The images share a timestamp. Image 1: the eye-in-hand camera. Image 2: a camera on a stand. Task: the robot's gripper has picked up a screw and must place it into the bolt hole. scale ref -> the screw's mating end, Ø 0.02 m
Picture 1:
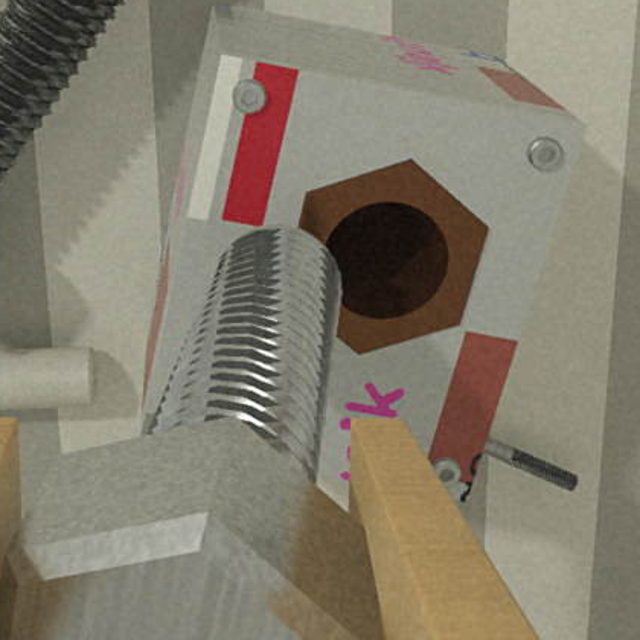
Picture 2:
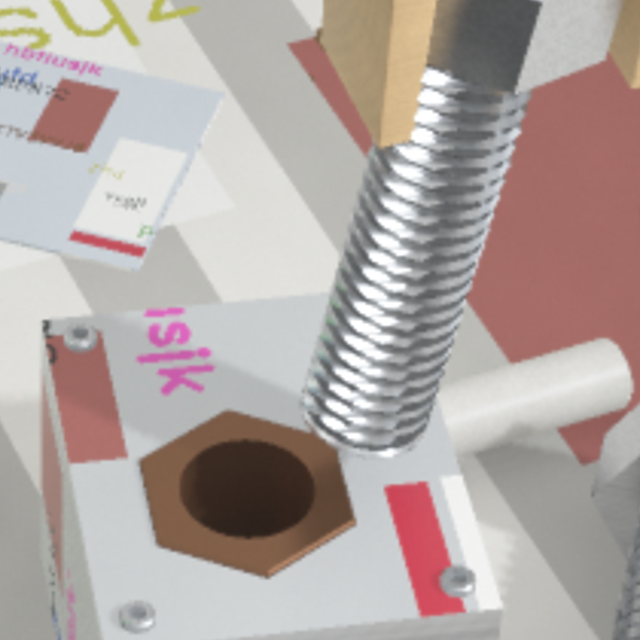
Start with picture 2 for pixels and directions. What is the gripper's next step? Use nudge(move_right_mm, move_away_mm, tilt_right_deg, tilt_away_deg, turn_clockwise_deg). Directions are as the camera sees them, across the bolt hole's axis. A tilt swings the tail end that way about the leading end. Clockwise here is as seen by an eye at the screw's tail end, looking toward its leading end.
nudge(-16.5, -7.3, -9, -5, 0)
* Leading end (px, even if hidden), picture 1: [278, 281]
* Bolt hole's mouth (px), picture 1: [385, 261]
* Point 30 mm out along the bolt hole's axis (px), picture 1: [420, 340]
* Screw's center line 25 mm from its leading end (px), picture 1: [259, 351]
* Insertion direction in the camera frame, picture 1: [0.02, -0.31, 0.95]
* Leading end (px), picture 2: [362, 417]
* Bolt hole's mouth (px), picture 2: [247, 488]
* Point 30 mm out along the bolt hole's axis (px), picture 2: [255, 344]
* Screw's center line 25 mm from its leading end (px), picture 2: [399, 290]
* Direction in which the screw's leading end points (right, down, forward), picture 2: [-0.21, 0.78, 0.59]
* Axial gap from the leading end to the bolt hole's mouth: 9 mm
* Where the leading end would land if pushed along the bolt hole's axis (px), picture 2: [358, 461]
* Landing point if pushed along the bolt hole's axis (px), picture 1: [274, 259]
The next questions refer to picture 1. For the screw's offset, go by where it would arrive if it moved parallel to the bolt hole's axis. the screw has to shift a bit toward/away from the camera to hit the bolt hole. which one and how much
away, 6 mm
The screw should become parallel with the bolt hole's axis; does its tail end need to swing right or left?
Right
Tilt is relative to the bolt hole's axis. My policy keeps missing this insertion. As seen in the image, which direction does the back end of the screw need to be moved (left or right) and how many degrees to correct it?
Right, 10 degrees
